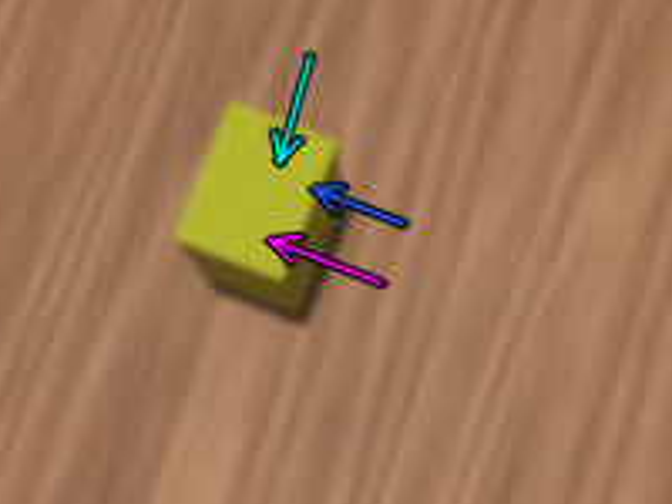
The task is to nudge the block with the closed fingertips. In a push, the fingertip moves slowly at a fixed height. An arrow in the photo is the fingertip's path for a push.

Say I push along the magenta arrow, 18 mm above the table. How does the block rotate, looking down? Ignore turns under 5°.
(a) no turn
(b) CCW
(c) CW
c
